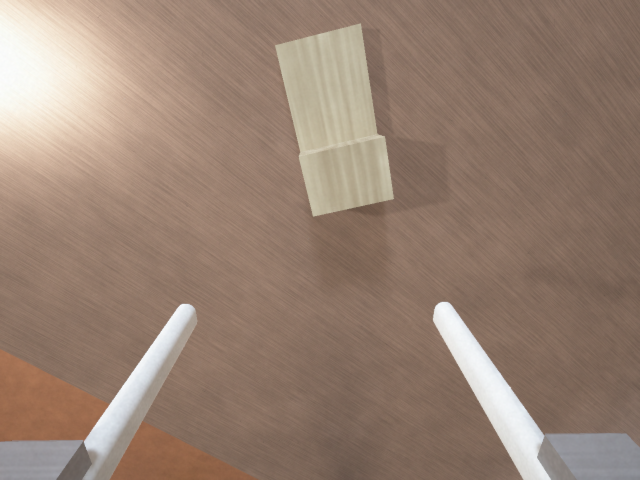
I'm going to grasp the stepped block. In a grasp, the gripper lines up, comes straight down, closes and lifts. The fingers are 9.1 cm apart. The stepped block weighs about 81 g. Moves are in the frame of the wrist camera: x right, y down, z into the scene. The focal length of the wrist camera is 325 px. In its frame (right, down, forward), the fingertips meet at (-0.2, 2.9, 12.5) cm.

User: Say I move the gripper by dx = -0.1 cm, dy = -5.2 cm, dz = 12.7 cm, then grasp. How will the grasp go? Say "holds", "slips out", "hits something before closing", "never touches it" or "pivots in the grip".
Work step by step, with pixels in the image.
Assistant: Open fingertips: (257, 210) and (374, 209)
Their height above the table: 1.4 cm
Way in: clear.
The fingers overlap it by 2.3 cm from their tips.
They meet a corner or a slope.
That's too steep for friction to hold.
Answer: slips out

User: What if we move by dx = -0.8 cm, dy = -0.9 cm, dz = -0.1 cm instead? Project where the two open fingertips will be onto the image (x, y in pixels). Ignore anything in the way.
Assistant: (174, 291) and (412, 289)

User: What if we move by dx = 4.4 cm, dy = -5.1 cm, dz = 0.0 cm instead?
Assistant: (311, 181) and (546, 180)

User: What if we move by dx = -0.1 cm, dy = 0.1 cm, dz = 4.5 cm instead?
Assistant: (227, 295) and (400, 294)

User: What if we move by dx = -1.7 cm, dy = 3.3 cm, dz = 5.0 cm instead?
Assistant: (200, 354) and (369, 353)
